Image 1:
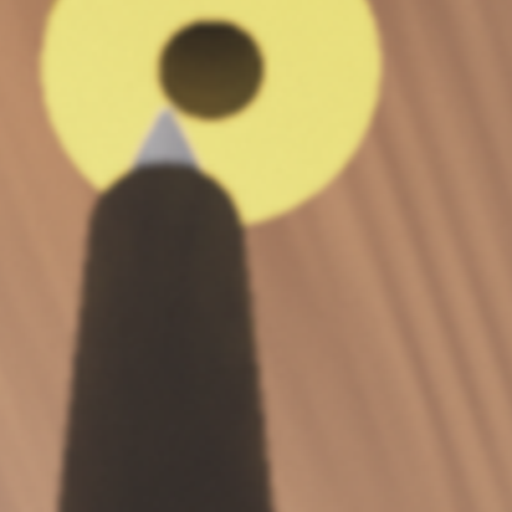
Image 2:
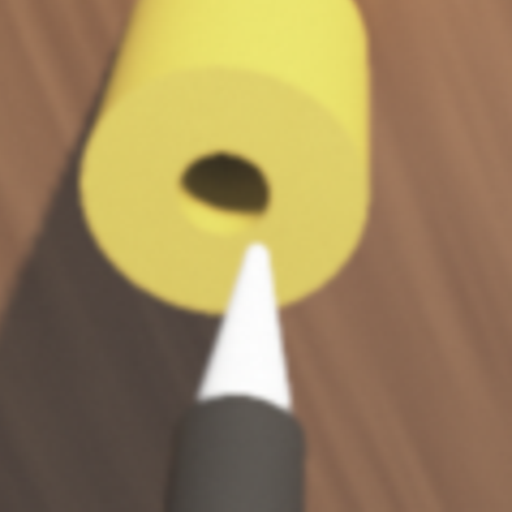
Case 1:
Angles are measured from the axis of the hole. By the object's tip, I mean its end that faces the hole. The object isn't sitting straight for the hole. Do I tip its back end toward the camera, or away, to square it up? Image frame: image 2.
Toward
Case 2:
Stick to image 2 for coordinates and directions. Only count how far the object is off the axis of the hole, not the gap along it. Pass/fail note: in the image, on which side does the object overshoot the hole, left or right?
Right
